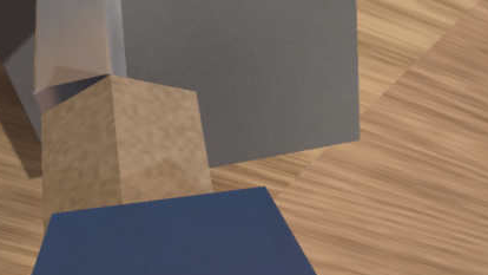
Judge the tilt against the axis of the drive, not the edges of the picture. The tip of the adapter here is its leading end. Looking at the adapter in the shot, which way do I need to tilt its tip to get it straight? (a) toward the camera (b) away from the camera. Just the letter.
b

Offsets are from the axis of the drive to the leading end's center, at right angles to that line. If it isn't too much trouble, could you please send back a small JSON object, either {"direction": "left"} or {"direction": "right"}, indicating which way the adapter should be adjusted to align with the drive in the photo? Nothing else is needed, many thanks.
{"direction": "left"}

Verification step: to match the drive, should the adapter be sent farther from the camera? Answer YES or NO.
YES

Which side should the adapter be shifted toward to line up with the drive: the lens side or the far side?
the far side

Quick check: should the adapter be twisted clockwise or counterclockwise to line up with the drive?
counterclockwise
